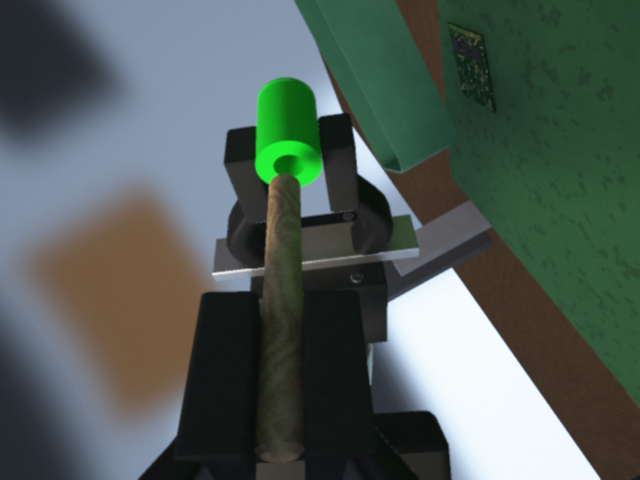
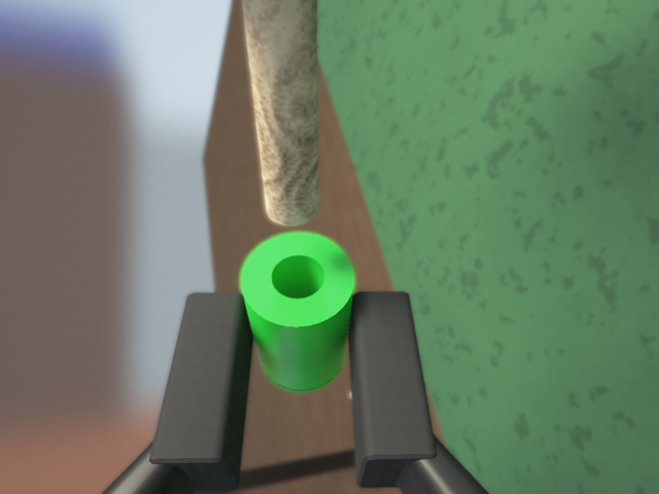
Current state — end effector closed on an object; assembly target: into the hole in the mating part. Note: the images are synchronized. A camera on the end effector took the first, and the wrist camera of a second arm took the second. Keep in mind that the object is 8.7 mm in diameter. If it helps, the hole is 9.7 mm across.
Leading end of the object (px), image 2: (292, 213)
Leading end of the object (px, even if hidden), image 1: (284, 183)
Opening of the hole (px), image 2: (298, 276)

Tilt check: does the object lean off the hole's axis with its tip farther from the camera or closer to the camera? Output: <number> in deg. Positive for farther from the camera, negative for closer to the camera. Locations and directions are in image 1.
7.1
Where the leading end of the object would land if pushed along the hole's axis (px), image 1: (284, 155)
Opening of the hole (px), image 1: (289, 166)
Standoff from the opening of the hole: 11 mm

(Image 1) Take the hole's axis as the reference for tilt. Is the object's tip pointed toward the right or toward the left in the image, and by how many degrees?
Toward the right, 1.7°

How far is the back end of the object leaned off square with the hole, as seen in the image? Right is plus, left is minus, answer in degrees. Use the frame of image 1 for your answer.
-1.7°
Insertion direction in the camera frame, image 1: [-0.07, -0.82, 0.57]
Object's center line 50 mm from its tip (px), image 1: (281, 344)
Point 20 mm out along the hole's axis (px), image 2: (293, 197)

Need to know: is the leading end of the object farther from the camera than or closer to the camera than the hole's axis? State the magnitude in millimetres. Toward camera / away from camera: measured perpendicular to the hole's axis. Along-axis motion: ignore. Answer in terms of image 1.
Closer, 5 mm

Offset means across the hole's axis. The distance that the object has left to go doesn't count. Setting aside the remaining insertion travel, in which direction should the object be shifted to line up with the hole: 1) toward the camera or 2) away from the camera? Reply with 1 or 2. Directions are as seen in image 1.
2
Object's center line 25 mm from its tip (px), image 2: (283, 62)

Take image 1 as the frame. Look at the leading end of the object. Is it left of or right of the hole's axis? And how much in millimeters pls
Left, 1 mm

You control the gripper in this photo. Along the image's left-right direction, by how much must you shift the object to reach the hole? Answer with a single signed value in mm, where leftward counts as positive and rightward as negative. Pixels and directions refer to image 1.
-1 mm
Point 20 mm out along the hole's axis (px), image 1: (290, 217)
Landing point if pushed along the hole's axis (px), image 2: (295, 254)
